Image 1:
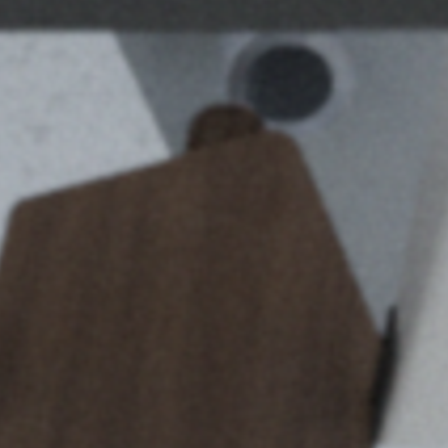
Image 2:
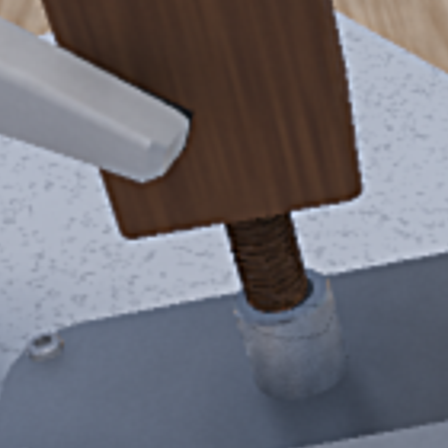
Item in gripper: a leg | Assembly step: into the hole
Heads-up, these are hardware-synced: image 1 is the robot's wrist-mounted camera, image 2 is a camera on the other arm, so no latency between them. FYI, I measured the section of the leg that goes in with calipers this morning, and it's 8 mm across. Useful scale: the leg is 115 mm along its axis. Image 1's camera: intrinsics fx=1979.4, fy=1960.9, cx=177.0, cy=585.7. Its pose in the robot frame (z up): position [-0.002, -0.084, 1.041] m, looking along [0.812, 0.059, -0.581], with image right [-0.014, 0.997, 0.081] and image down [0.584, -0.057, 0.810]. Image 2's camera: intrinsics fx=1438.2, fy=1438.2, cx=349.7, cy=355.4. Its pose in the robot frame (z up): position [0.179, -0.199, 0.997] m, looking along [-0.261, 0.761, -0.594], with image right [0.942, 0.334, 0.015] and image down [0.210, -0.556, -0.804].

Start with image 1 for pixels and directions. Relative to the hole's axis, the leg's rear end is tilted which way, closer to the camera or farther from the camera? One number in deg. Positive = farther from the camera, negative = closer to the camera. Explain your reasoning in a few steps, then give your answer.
If it were straight, the leg would be seen about 31° from end-on
It's seen about 35° from end-on
Its rear end leans 35 - 31 = 4° farther from the camera, so its tip points closer to the camera
So: 4

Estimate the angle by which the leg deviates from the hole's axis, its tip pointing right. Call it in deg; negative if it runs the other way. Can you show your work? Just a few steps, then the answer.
Tip at (228,135)
30 mm back along its center line: (190,343)
If it were straight, that would be at (236,323)
The difference has a component of 48.4 px left
At about 12.08 px/mm, that's 48.4 / 12.08 = 4.0 mm
Its rear end leans asin(4.0 / 30) = 8° that way, so its tip points right
So: 8

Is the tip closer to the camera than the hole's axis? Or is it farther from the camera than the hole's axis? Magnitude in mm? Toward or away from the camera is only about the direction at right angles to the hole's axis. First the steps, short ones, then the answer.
Image 1: tip at (228,135), hole at (288,84)
Image 2: tip at (277,291), hole at (281,293)
Let g be the gap along the axis, d the offset away from image 1's camera, and s the offset to the right in image 1
s ≈ -5.9 mm
In image 1 it looks 4.1 mm out along the axis: 0.49 g + 0.87 d + 0.03 s = 4.1
In image 2 it looks 0.3 mm out along the axis: 0.84 g - 0.23 d + 0.5 s = 0.3
Solving: g = 4.5 mm, d = 2.4 mm
So: 2.4 mm farther

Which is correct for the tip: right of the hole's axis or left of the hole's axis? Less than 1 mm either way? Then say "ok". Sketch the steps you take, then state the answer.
Tip at (228,135), hole at (288,84)
Gap along the axis ≈ 4.6 mm
Pushed straight in, it lands at (227,110)
Its miss has a component of 63.0 px left
Scale that way ≈ 10.6 px/mm
Offset = 63.0 / 10.6 = 5.9 mm
So: left

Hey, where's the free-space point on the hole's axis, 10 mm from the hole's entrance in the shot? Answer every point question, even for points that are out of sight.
(293,139)

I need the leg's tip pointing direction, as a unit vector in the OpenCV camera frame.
[0.12, -0.74, 0.67]

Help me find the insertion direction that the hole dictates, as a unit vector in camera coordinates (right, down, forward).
[0.00, -0.69, 0.73]

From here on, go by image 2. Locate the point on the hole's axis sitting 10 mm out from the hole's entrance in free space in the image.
(263,227)

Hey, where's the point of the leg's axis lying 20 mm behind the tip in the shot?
(242,161)

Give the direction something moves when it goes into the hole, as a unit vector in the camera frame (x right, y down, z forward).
[0.19, 0.78, 0.59]

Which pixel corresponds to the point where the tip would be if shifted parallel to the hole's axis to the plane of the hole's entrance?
(285,321)

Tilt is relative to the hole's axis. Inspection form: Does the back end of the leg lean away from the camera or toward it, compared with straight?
The back end leans 9° toward the camera.
